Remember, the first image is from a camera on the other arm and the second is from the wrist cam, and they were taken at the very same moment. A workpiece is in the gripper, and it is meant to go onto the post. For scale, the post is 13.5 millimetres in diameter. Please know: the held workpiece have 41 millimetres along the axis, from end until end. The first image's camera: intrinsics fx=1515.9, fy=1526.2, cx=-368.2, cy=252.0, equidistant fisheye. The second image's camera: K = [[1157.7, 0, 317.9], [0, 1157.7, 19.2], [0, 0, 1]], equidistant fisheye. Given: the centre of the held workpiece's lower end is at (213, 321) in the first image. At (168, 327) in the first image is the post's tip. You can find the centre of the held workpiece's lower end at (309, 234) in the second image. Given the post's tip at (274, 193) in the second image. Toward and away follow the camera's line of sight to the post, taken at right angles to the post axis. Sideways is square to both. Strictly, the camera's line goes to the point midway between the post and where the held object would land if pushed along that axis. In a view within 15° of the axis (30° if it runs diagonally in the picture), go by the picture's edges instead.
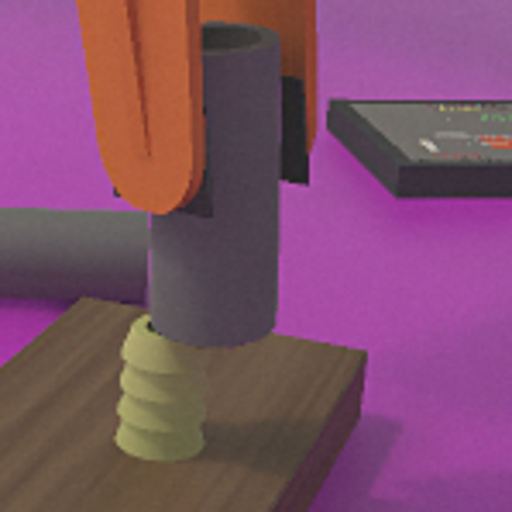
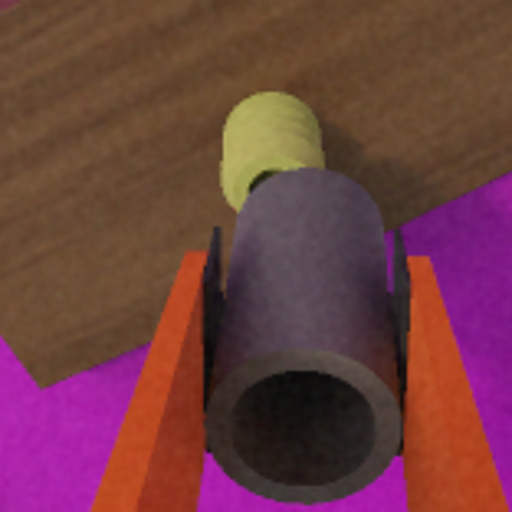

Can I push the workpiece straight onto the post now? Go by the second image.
No. Swing the workpiece's tail end 4° to the right, pivoting on its leading end. Move the workpiece 3.9 mm to the left and 5.3 mm nearer to the camera. Then guide it straight on.
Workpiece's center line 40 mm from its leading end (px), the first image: (213, 48)
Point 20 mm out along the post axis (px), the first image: (176, 194)
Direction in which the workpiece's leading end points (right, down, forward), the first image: [0.13, 0.93, 0.35]
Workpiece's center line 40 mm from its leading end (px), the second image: (303, 421)
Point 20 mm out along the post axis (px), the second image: (279, 271)
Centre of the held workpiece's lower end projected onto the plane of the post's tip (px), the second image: (308, 228)
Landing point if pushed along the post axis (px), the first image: (212, 331)

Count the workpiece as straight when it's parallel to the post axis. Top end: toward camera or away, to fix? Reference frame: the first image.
away

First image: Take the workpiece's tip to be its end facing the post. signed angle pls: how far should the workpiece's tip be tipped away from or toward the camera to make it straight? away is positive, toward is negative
-2°
